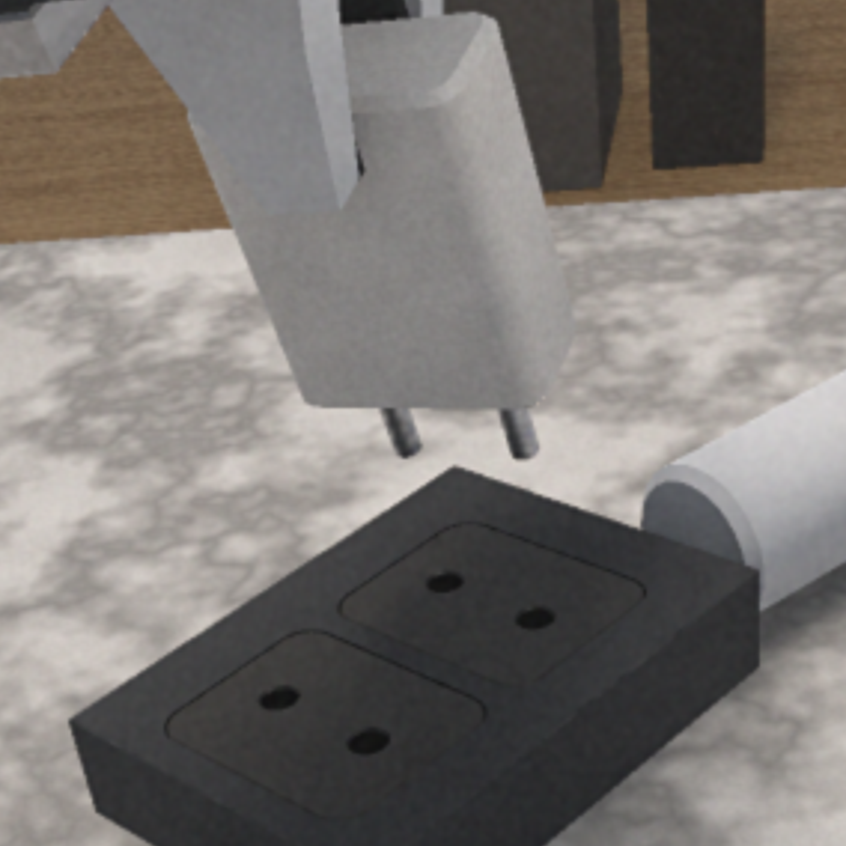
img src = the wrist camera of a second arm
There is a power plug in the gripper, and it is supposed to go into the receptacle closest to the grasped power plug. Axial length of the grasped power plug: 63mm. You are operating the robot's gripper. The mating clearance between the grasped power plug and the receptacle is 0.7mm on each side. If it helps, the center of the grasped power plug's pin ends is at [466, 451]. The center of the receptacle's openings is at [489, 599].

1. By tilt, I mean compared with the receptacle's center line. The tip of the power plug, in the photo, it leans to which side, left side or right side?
right
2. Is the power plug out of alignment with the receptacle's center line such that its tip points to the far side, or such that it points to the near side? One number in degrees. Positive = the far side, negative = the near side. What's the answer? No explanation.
10
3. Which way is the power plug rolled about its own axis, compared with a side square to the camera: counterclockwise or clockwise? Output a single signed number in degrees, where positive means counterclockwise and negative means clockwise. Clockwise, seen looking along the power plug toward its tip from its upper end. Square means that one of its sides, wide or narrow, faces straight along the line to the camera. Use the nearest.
-32
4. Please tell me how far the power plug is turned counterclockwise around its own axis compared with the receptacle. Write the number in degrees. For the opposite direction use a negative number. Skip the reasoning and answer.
20
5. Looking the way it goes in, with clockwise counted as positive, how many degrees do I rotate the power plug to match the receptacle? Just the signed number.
+20
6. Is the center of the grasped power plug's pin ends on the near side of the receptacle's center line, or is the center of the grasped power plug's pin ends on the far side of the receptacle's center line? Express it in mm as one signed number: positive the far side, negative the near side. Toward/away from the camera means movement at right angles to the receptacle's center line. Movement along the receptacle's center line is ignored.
-0.9
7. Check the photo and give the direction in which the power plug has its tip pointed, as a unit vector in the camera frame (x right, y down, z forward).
[0.31, 0.60, 0.74]
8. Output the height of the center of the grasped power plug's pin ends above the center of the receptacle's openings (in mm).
26.7
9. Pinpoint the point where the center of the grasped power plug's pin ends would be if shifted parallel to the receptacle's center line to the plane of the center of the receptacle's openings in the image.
[484, 603]
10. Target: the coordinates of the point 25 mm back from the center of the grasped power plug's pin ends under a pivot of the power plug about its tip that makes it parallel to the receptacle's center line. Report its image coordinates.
[448, 291]
